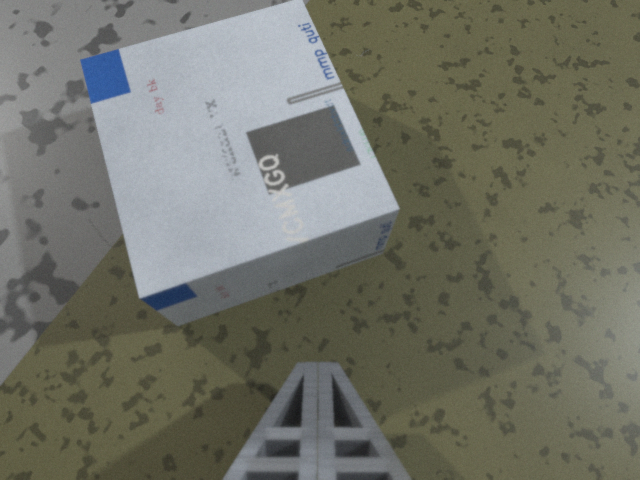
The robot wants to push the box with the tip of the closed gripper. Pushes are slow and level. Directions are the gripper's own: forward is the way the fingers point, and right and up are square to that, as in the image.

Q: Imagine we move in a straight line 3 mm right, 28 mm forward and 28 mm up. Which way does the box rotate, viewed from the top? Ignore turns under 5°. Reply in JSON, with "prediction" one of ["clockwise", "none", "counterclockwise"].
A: {"prediction": "counterclockwise"}

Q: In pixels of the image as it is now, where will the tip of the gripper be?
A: (330, 214)

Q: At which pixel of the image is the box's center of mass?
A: (239, 161)

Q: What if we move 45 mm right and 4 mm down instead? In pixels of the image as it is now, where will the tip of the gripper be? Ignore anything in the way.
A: (521, 399)
